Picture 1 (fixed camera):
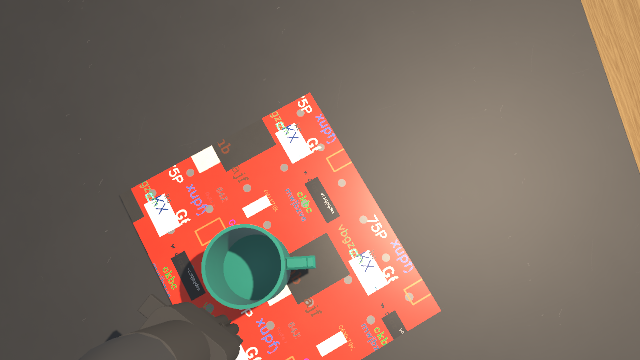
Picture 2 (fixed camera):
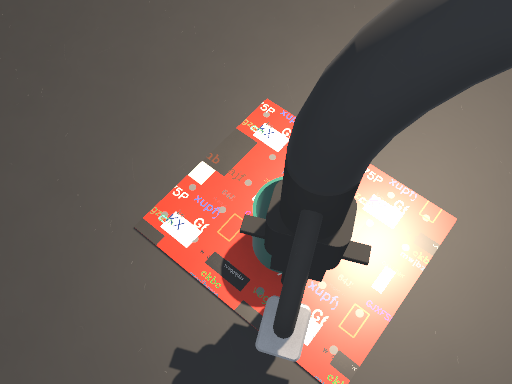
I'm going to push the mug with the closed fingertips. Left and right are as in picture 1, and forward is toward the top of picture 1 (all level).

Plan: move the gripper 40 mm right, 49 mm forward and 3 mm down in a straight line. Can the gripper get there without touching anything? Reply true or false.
false
